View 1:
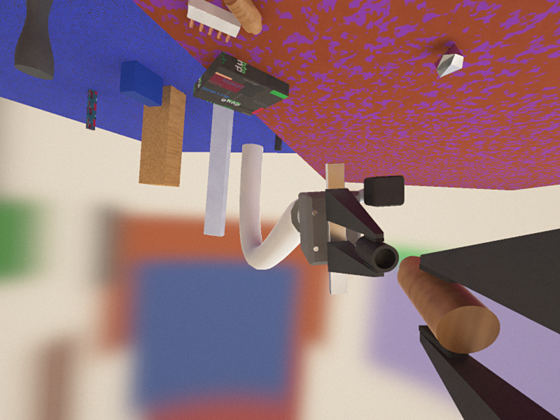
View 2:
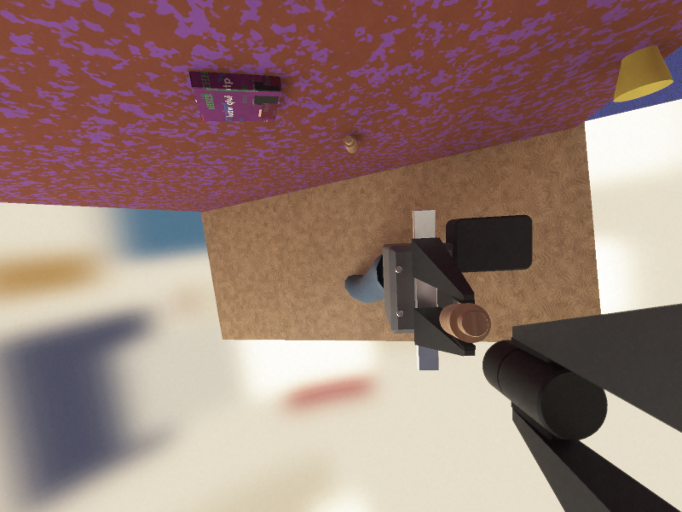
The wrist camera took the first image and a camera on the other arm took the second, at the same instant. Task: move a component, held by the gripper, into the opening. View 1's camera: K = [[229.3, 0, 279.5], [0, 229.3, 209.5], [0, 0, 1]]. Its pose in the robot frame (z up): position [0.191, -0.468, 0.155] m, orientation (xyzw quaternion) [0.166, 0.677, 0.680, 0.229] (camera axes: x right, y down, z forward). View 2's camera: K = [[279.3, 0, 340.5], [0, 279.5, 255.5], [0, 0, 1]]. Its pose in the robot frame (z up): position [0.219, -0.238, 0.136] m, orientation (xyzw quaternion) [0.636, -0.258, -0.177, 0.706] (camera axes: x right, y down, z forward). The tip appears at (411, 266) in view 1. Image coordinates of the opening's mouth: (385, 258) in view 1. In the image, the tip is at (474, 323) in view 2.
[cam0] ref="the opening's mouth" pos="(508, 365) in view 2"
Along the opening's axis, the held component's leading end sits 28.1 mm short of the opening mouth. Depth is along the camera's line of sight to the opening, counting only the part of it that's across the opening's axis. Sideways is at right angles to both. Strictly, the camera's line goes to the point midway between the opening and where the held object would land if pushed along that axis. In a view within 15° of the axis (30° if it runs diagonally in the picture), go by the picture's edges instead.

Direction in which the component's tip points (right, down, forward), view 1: [0.10, -0.27, 0.96]
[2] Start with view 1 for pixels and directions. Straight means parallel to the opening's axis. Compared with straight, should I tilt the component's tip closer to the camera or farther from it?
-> Closer to the camera.
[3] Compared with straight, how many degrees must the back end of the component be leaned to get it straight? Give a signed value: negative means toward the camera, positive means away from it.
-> +3°
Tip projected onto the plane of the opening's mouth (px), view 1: (379, 247)
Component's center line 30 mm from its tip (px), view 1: (456, 318)
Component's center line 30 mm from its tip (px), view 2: (457, 320)
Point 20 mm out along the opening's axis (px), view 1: (407, 273)
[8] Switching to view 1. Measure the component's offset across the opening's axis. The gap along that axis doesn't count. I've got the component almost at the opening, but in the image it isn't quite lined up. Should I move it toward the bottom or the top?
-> bottom
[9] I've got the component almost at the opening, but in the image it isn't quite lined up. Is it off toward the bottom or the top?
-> top
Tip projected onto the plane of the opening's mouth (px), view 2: (519, 343)
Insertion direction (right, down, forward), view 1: [-0.06, -0.12, 0.99]
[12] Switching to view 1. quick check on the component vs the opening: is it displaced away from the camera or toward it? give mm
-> toward the camera, 6.8 mm
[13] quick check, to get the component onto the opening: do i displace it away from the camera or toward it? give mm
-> away from the camera, 6.8 mm
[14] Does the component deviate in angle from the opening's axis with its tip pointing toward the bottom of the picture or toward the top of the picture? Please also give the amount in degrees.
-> Up, 12°
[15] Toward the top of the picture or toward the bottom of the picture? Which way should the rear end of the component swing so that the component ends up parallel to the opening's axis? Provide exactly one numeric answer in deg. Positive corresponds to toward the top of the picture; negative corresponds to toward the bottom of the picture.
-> +12
